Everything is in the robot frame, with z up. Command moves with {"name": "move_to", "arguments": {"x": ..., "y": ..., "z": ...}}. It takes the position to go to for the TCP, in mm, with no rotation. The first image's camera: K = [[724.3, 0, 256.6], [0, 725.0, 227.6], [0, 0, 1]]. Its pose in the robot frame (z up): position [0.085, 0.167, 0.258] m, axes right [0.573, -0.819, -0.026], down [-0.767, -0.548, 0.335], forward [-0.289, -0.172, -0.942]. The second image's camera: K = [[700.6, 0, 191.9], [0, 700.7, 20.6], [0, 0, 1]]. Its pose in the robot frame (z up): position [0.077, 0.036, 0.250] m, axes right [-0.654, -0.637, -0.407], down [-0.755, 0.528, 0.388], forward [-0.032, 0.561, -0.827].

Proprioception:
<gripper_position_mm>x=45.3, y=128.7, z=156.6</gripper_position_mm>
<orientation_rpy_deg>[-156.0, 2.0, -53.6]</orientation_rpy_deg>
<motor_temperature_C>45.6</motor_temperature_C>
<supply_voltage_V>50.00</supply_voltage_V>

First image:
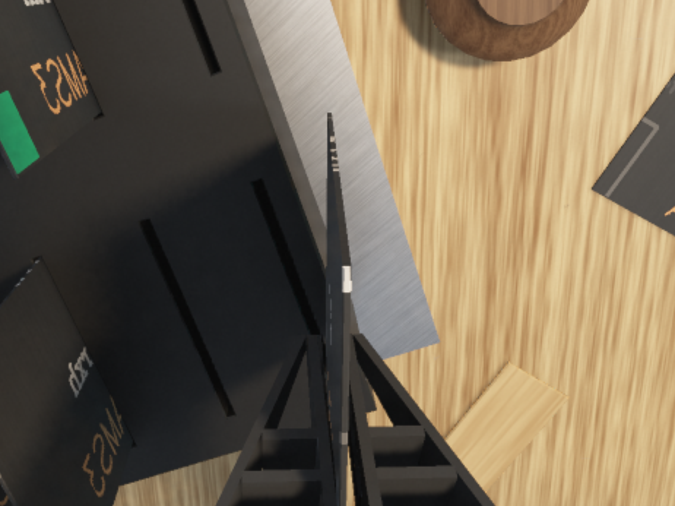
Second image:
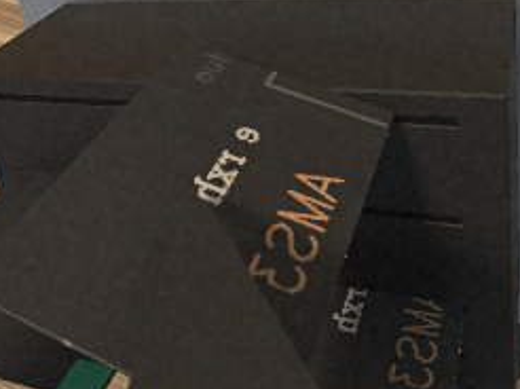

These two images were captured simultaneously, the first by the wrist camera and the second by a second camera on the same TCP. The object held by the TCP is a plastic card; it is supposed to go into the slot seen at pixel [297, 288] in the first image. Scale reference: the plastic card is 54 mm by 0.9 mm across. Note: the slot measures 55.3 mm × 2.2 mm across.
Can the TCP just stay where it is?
{"name": "move_to", "arguments": {"x": 45.3, "y": 128.7, "z": 156.6}}
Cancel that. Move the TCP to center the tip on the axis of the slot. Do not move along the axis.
{"name": "move_to", "arguments": {"x": 29.5, "y": 125.7, "z": 156.6}}
